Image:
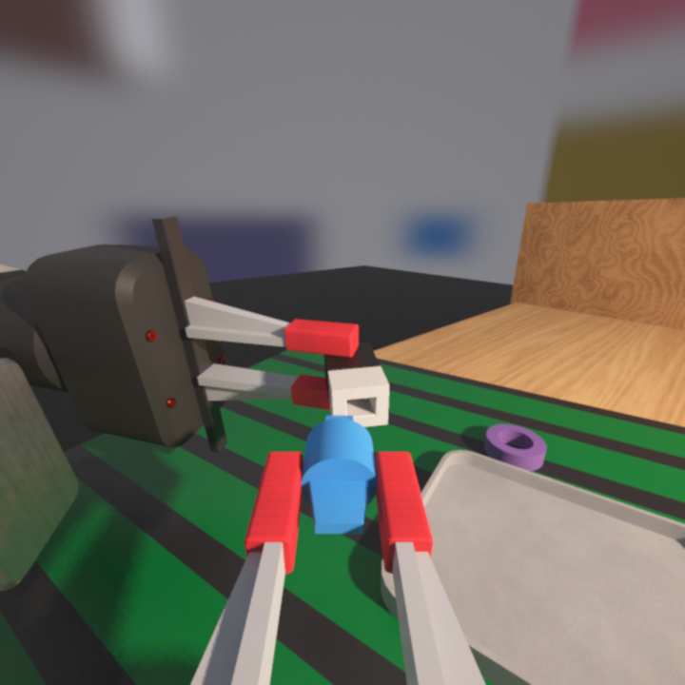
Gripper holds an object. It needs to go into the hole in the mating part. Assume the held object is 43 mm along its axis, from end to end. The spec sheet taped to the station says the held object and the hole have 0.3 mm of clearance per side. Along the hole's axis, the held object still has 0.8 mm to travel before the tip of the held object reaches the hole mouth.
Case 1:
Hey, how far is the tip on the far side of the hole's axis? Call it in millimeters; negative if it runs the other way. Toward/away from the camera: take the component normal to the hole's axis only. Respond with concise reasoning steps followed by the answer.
Tip at x=339, y=422, hole at x=360, y=408
Gap along the axis ≈ 0.8 mm
Pushed straight in, it lands at x=339, y=420
Its miss has a component of 6.9 px away from the camera
Scale that way ≈ 2.21 px/mm
Offset = 6.9 / 2.21 = 3.1 mm
Answer: 3.1
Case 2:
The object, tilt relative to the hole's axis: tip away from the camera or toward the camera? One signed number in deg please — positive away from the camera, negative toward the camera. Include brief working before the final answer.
Tip at x=339, y=422
30 mm back along its center line: x=339, y=488
If it were straight, that would be at x=352, y=489
The difference has a component of 4.3 px toward the camera
At about 2.5 px/mm, that's 4.3 / 2.5 = 1.7 mm
Its rear end leans asin(1.7 / 30) = 3° that way, so its tip points away from the camera
Answer: 3
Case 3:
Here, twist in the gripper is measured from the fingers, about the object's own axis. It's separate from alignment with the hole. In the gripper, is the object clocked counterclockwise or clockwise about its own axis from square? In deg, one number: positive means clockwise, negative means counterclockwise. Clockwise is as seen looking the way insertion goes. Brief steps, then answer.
Across its tip, its midline runs from x=327, y=422 to x=351, y=422
Square in the fingers, that would run from x=327, y=422 to x=351, y=422
So it's rolled about 0°
Answer: 0
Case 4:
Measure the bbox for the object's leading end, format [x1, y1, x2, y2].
[327, 415, 351, 428]
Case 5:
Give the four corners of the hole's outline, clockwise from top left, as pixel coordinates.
x=346, y=400, x=375, y=397, x=374, y=415, x=346, y=418
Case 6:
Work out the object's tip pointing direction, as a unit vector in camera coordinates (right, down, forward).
[-0.01, -0.41, 0.91]
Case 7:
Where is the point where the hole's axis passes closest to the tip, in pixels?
x=361, y=409
